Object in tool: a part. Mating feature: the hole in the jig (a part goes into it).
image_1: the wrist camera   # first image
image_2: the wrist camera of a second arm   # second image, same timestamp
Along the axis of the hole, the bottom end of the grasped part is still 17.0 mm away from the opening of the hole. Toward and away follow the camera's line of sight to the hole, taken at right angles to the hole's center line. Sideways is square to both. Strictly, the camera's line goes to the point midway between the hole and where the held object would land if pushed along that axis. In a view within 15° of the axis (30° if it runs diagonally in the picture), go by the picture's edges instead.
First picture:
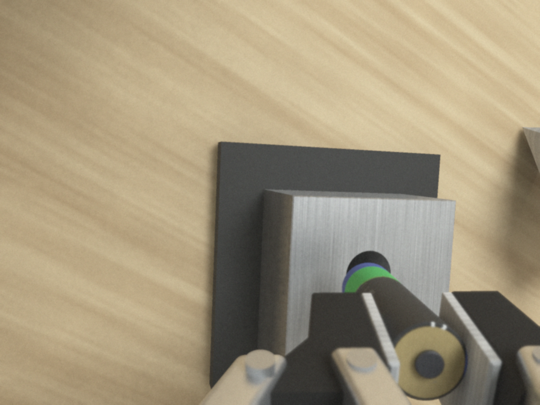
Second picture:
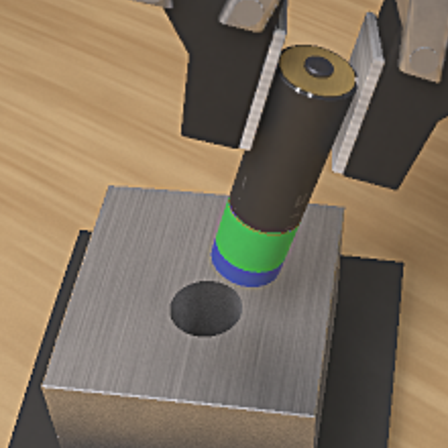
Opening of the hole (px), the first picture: (368, 274)
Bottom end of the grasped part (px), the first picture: (367, 287)
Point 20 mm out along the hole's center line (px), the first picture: (401, 291)
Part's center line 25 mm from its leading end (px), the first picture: (390, 316)
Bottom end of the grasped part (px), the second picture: (245, 260)
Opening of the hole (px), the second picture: (206, 308)
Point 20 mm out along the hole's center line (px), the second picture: (201, 244)
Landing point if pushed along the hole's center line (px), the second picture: (247, 314)
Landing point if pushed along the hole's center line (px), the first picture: (342, 274)
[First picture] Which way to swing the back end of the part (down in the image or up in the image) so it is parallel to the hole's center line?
Up
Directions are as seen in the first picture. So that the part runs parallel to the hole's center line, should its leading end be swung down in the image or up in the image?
Down
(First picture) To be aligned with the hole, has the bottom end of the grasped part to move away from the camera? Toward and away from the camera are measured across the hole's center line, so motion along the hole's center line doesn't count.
Yes
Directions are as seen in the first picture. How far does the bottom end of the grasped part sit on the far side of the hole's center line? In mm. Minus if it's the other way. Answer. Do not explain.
-8.2
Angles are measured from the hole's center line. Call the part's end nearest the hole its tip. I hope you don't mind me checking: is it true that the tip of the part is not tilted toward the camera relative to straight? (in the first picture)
Yes
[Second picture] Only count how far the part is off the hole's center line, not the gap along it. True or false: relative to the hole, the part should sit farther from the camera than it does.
True
